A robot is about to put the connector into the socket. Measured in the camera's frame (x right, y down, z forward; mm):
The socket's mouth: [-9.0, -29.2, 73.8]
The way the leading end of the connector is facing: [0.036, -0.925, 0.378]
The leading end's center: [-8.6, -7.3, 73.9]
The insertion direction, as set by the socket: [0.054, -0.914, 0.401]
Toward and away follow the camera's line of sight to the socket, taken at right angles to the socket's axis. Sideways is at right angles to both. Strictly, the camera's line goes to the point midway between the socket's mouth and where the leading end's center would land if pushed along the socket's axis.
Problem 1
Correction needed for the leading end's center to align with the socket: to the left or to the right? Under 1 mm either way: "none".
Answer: left
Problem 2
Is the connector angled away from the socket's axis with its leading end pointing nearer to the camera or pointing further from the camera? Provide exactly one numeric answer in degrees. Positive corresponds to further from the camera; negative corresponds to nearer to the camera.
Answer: -1
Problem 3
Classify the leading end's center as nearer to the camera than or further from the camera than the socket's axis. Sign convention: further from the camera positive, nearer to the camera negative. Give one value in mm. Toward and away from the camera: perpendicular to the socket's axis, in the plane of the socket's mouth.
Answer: 8
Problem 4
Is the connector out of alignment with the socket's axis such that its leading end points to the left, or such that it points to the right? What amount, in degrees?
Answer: 1° left
